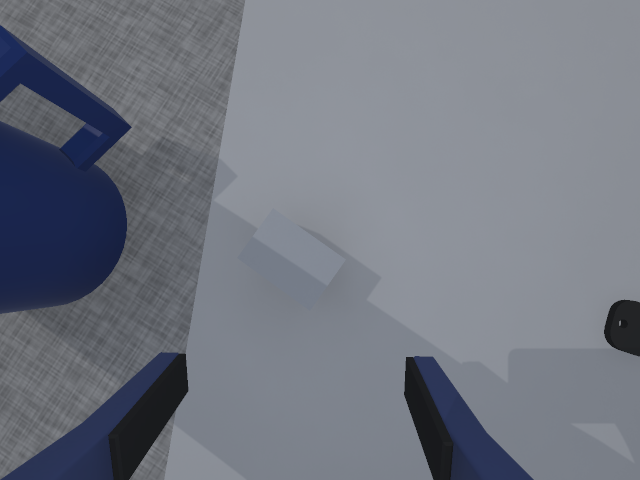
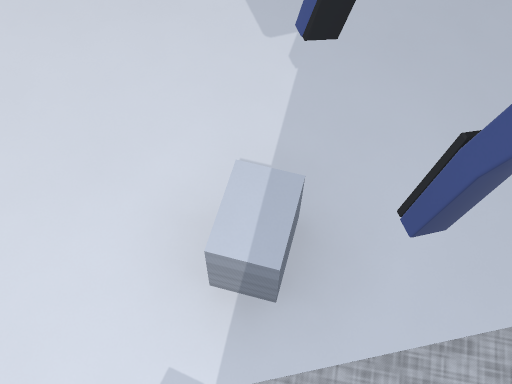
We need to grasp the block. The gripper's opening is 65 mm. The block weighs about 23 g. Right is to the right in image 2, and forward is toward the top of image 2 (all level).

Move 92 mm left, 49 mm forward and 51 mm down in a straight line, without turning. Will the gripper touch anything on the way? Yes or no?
Yes
